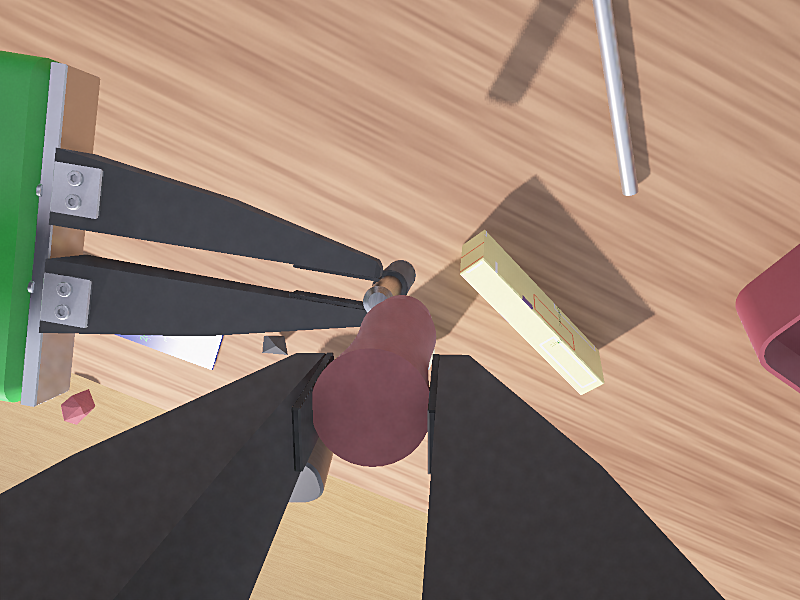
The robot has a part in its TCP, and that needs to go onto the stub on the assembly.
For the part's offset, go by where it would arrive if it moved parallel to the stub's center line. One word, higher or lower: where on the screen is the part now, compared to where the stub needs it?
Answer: lower

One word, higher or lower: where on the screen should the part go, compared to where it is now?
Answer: higher

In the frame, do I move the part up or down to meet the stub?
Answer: up

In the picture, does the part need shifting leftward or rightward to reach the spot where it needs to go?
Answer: It needs shifting leftward.

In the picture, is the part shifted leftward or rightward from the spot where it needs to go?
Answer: It's shifted rightward.

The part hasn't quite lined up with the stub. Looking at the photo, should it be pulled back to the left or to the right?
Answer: It should be pulled back to the left.
